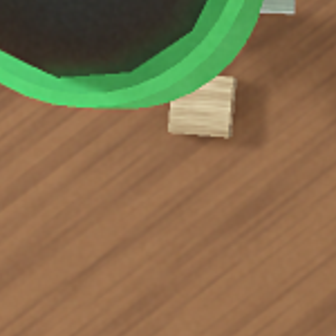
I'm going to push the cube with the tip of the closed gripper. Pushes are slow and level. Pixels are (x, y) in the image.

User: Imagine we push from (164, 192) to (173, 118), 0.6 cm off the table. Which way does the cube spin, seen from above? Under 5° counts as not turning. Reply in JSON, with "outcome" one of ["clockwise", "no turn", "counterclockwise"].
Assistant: {"outcome": "clockwise"}
